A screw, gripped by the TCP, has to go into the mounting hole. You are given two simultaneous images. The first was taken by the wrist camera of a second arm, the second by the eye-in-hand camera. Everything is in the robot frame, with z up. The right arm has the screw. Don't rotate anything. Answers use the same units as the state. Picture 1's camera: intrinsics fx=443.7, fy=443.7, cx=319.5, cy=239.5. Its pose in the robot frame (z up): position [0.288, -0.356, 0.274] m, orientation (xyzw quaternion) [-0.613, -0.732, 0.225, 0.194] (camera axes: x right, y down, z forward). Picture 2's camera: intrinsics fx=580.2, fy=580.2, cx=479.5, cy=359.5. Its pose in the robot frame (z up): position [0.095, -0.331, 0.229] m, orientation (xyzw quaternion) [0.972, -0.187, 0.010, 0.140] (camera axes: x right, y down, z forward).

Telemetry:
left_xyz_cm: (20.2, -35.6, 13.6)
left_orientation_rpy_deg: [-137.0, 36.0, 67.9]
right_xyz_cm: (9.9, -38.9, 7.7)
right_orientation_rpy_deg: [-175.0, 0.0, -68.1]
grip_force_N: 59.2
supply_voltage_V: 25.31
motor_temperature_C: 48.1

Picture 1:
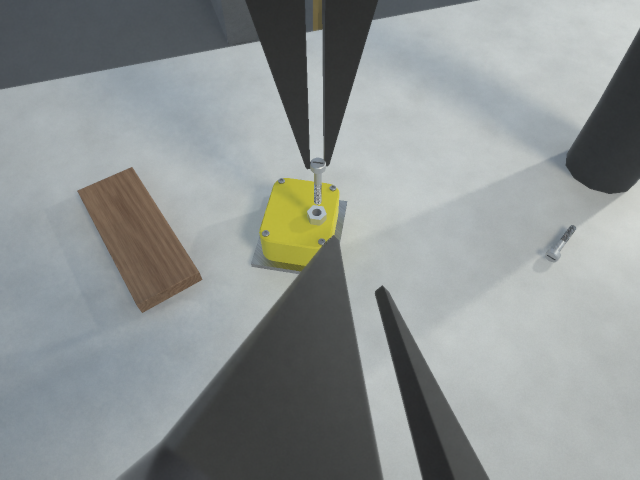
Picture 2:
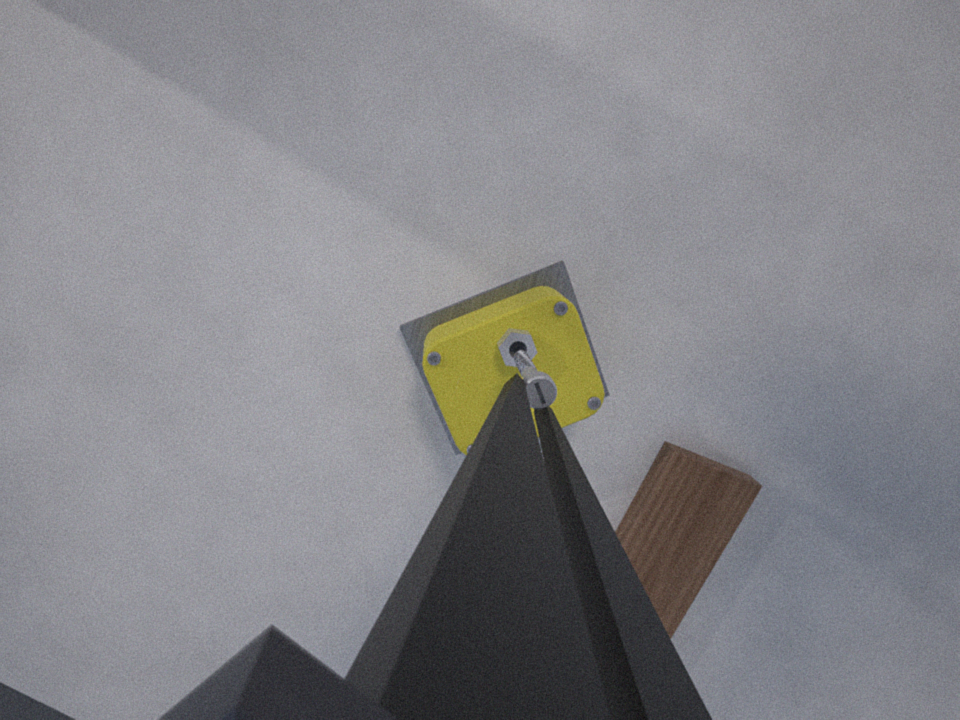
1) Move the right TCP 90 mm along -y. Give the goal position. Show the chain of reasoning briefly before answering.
Now at (9.9, -38.9, 7.7)
Move by (0.0, -9.0, 0.0)
x: 9.9 + 0.0 = 9.9
y: -38.9 - 9.0 = -47.9
z: 7.7 + 0.0 = 7.7
So: (9.9, -47.9, 7.7)
